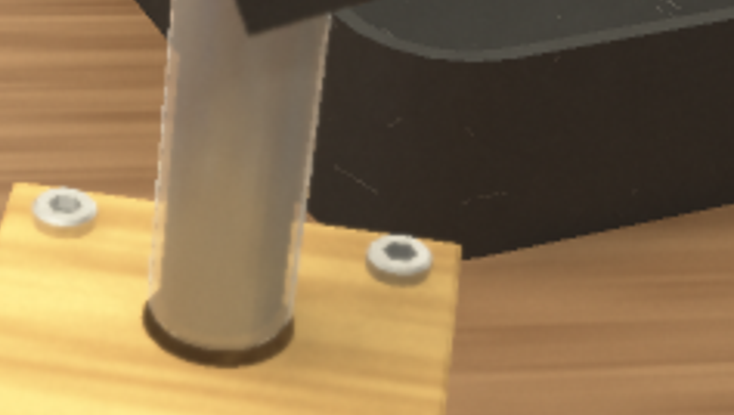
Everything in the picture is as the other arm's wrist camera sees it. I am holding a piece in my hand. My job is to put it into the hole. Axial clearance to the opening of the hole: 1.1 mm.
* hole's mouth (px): (218, 320)
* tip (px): (219, 310)
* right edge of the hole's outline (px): (294, 328)
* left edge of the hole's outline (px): (141, 312)
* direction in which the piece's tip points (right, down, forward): [-0.07, 0.75, 0.66]
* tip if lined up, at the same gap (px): (219, 310)
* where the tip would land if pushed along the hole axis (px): (218, 320)
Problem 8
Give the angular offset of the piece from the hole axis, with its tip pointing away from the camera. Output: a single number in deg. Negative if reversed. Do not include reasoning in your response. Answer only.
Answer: 0
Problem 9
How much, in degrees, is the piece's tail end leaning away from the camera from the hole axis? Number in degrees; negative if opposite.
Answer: 0
